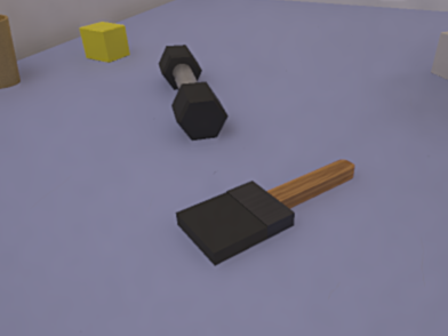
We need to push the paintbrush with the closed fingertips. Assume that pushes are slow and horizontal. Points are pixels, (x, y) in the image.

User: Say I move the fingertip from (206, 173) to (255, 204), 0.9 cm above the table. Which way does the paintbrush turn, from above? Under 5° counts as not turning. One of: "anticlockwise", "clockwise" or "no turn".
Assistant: anticlockwise
